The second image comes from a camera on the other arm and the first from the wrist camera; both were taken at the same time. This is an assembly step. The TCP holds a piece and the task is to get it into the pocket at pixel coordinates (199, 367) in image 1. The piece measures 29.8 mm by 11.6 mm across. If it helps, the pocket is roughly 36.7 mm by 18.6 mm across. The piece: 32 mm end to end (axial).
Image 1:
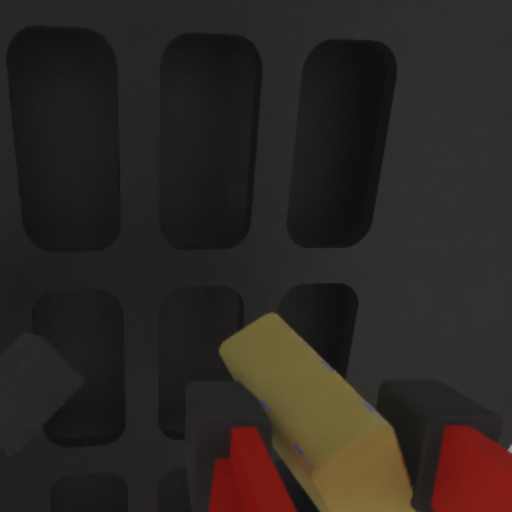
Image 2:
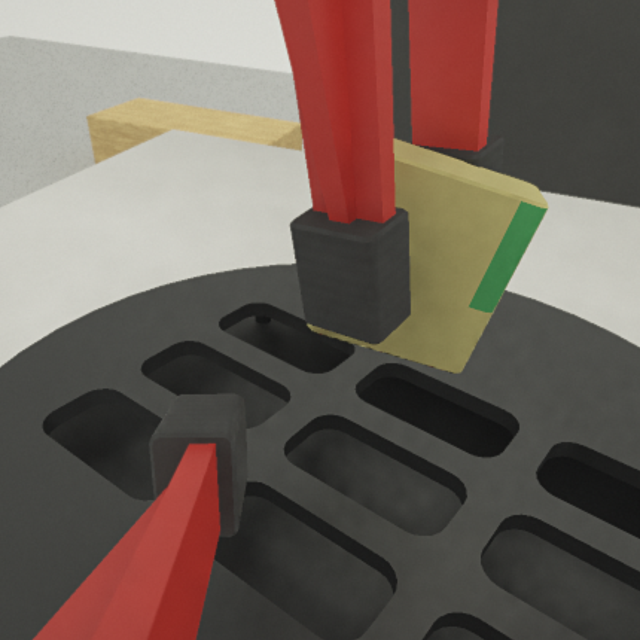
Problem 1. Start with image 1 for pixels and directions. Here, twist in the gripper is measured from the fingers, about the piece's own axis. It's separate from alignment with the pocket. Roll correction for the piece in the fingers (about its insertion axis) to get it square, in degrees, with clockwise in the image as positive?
29°
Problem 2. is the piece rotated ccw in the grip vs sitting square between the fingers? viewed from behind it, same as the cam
yes
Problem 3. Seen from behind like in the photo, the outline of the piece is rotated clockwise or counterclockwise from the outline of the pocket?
counterclockwise
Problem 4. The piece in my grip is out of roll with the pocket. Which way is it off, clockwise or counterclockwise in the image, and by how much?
Counterclockwise, by 31°.
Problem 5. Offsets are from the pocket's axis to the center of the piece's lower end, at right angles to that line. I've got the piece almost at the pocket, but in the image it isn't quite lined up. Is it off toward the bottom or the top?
top
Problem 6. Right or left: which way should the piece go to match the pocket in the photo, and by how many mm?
Left, 8.7 mm
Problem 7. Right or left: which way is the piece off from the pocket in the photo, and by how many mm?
Right, 8.7 mm
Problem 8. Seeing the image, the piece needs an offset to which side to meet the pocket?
The left
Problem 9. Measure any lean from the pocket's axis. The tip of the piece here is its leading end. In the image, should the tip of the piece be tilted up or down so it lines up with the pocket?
down
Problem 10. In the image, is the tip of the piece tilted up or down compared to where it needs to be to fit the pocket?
up
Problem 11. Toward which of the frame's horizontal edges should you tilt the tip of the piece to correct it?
Toward the bottom edge
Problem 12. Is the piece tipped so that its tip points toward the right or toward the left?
Its tip points toward the left.
